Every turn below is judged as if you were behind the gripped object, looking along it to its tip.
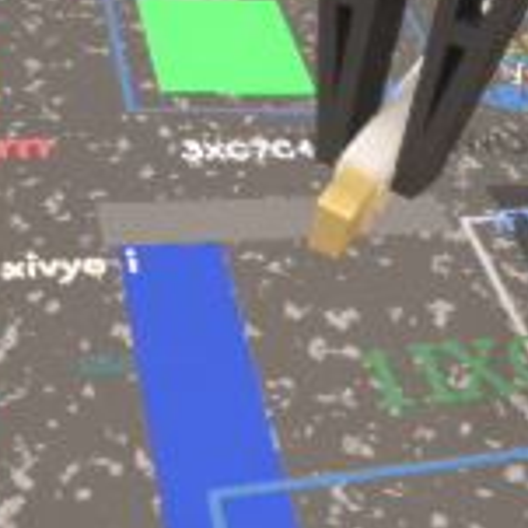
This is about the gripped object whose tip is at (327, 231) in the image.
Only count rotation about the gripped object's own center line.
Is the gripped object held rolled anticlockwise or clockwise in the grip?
anticlockwise
